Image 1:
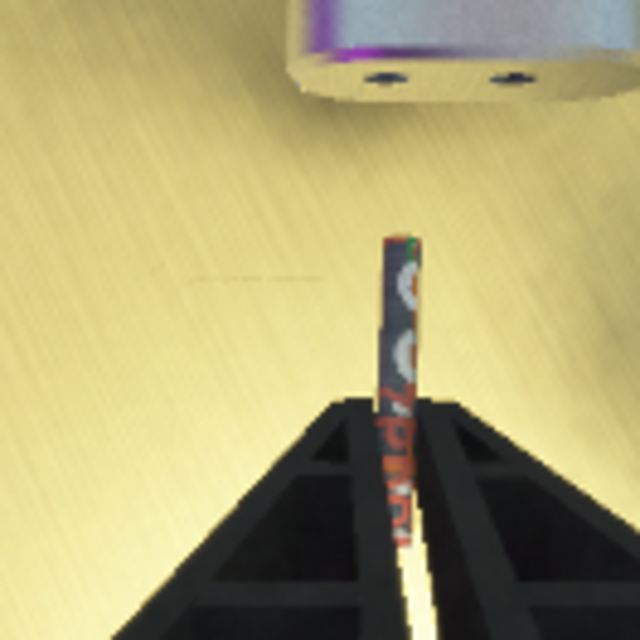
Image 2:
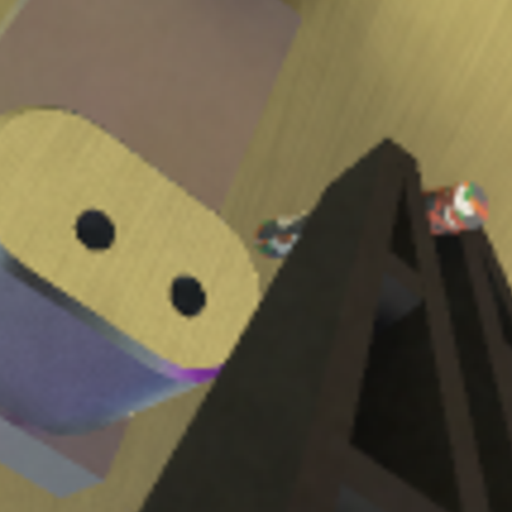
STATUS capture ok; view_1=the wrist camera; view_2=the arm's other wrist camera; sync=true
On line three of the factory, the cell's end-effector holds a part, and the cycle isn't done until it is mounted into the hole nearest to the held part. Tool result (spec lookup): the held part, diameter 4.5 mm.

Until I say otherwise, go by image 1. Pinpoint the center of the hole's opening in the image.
(386, 78)

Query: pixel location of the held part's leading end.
(402, 241)

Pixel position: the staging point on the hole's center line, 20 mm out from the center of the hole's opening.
(387, 243)

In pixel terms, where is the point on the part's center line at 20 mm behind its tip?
(396, 411)

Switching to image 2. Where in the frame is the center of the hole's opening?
(187, 295)

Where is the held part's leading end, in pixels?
(270, 239)

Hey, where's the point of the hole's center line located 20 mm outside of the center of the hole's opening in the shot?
(282, 245)

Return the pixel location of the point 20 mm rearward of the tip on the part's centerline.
(376, 221)

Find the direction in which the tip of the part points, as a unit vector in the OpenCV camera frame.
[-0.65, 0.25, 0.72]

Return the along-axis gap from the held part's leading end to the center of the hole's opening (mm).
20

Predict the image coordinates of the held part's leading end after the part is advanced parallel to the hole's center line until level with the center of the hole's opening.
(177, 289)

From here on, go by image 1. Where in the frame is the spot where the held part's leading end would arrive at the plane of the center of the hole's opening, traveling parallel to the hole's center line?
(401, 78)

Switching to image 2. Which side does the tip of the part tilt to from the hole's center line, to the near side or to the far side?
Far side

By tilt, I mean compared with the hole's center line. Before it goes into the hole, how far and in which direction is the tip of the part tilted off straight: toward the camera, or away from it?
10° away from the camera

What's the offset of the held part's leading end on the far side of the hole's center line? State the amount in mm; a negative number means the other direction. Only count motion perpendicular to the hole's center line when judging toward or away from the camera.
-1
